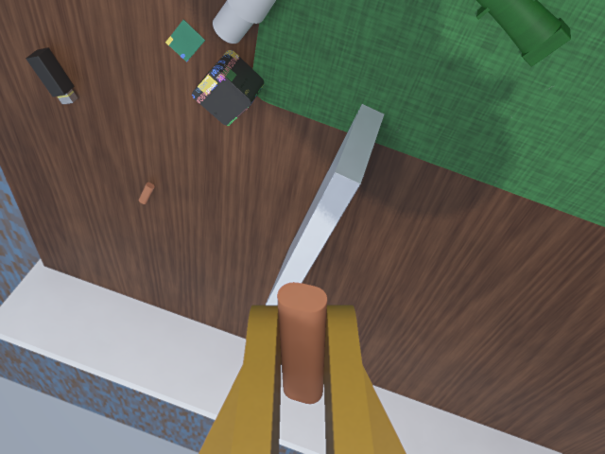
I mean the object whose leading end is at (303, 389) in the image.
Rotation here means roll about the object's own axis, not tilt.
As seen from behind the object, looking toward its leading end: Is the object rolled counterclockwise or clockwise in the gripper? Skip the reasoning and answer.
Clockwise

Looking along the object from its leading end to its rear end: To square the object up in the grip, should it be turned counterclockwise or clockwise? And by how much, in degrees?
Clockwise, 17°

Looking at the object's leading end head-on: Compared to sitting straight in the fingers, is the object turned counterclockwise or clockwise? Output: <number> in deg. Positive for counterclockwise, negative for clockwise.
17

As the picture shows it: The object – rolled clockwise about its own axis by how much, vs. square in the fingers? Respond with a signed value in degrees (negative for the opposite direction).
17
